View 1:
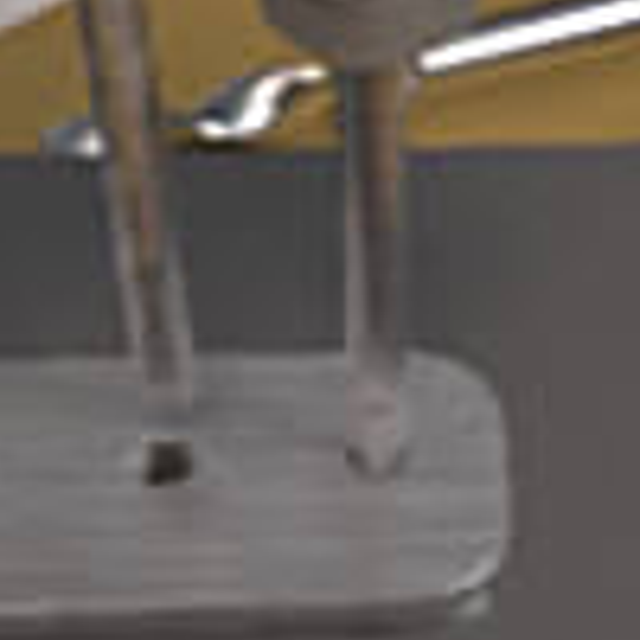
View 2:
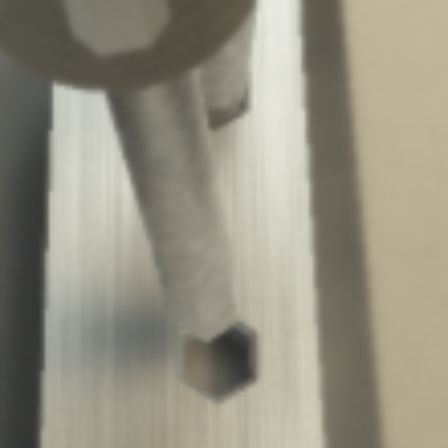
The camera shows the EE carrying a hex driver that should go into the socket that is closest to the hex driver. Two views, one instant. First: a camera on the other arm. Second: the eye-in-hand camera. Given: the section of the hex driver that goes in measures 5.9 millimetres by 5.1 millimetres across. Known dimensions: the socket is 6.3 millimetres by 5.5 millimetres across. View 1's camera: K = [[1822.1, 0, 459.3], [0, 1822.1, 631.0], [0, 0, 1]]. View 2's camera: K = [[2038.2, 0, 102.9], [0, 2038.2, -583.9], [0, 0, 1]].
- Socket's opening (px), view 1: (164,459)
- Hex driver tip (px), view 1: (169,395)
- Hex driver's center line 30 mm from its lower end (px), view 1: (132,138)
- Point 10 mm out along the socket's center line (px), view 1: (153,395)
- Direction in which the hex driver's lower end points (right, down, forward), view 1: [-0.02, 0.64, 0.76]
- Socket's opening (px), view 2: (217,354)
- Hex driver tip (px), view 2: (205,304)
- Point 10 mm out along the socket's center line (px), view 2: (223,316)
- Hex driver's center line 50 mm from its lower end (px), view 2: (140,40)
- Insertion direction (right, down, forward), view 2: [0.00, 0.65, 0.76]
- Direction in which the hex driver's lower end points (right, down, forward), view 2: [0.12, 0.64, 0.76]
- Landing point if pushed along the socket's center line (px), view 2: (201,336)
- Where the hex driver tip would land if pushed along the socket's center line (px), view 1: (178,449)
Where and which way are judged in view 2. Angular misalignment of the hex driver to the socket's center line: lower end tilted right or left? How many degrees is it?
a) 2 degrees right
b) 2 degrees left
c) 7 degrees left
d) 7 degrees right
d
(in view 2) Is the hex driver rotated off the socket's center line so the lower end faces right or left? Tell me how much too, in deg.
Right, 7 degrees
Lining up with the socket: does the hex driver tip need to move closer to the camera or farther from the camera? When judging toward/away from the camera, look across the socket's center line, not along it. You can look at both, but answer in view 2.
Closer
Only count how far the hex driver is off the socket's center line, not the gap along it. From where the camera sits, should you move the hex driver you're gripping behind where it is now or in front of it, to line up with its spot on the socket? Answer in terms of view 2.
In front
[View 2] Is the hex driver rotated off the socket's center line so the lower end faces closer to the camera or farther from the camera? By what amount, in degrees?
Farther, 1 degree
